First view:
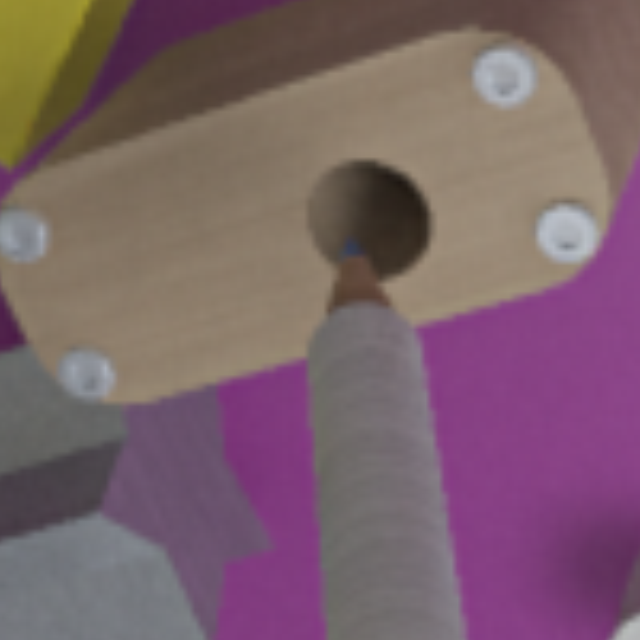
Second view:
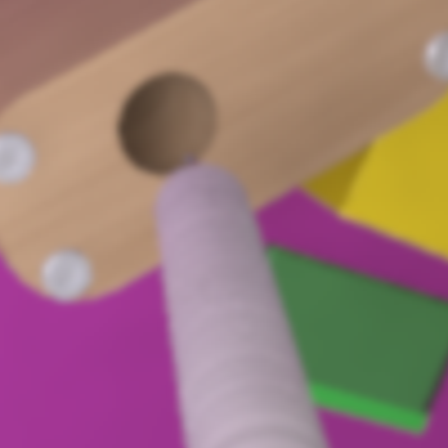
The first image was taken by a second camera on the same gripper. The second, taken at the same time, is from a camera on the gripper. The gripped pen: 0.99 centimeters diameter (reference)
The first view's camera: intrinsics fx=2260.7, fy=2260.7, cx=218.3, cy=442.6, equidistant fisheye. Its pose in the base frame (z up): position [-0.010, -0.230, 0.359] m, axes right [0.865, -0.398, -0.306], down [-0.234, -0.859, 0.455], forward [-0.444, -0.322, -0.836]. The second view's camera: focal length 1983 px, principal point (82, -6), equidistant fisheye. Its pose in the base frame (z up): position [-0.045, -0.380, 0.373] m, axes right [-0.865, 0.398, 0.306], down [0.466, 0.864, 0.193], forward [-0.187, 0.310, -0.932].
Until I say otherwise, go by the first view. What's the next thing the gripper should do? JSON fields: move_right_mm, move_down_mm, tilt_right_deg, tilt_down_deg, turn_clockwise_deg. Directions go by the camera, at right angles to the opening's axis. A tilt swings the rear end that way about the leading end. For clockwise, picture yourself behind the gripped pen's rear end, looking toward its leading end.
{"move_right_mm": -0.7, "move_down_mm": 1.8, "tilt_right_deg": -18, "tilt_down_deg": -3, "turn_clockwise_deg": 0}
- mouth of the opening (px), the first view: (368, 221)
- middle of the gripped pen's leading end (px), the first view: (351, 243)
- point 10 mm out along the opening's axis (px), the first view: (342, 259)
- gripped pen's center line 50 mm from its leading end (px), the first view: (384, 535)
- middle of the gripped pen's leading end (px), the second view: (191, 161)
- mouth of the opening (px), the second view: (168, 124)
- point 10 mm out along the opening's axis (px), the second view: (197, 146)
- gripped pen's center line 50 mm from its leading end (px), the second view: (220, 290)
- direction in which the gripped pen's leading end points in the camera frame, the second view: [0.00, -0.15, 0.99]
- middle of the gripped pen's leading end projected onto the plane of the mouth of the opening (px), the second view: (162, 139)
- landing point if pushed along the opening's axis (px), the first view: (376, 205)
